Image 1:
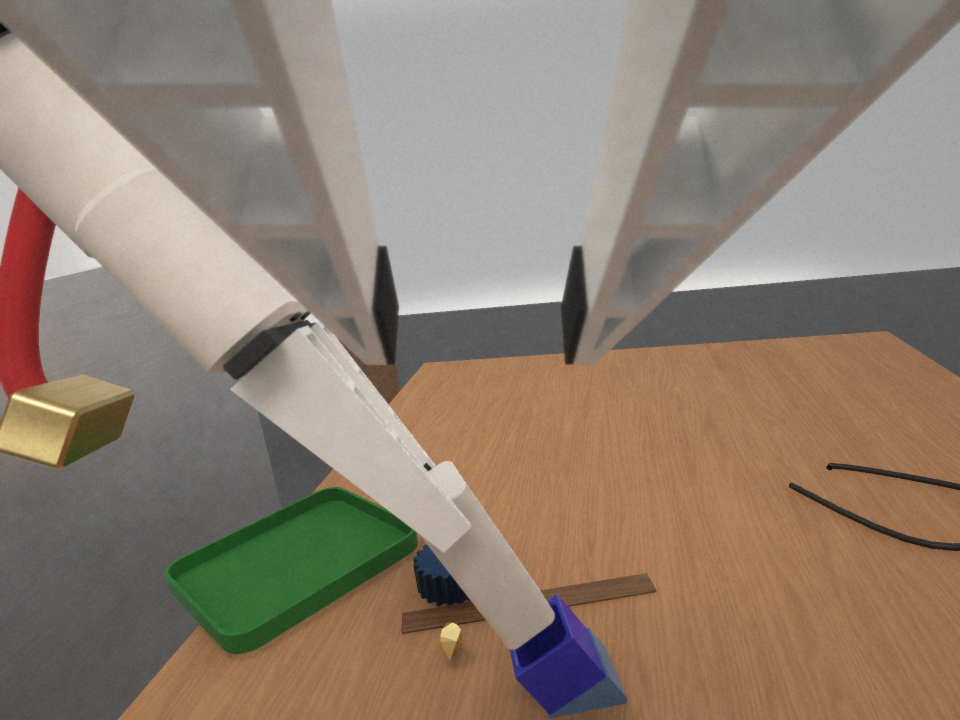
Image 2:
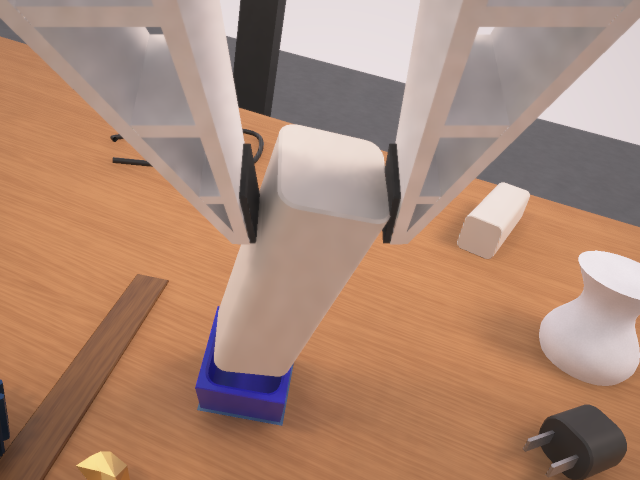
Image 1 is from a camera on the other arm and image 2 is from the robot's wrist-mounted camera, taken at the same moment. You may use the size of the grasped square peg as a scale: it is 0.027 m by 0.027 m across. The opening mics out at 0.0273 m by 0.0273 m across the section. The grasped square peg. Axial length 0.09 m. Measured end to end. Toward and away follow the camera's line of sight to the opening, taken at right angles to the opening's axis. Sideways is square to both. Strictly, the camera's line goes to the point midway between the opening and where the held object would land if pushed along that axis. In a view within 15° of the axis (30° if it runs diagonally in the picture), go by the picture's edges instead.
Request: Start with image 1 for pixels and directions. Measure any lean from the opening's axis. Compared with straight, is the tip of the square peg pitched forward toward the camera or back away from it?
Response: The tip is pitched back away from the camera.
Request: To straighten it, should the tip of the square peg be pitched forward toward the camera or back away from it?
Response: The tip should be pitched forward toward the camera.
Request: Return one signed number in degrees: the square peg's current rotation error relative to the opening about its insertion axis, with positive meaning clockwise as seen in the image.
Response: -9
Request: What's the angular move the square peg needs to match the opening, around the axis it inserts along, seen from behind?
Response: 9 degrees clockwise
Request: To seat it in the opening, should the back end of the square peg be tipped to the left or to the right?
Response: left
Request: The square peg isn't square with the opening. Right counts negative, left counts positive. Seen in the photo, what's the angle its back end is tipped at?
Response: -4°
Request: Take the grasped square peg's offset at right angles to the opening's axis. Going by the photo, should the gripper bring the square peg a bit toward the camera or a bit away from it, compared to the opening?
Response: A bit away from the camera, 1.2 mm.
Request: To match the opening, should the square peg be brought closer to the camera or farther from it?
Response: Farther
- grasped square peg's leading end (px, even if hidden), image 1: (523, 616)
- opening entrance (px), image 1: (537, 633)
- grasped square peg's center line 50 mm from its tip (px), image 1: (475, 551)
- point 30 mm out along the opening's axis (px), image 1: (501, 593)
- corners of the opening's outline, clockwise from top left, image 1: (510, 630), (553, 600), (566, 637), (519, 669)
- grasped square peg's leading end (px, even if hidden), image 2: (253, 339)
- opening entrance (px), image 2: (249, 352)
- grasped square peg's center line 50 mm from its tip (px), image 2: (289, 263)
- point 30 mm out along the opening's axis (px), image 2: (250, 322)
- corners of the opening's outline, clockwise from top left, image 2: (223, 313), (291, 326), (278, 394), (204, 381)
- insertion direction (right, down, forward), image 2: [-0.12, 0.52, 0.85]
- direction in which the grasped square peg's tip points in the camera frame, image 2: [-0.31, 0.58, 0.76]
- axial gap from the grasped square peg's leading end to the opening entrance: 13.0 mm
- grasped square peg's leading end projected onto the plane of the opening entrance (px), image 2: (252, 351)
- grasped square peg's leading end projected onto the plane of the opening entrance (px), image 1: (538, 634)
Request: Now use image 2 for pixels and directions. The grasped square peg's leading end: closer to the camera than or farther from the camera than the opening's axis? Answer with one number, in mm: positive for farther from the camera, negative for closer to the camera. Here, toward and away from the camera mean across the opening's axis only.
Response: +0.6
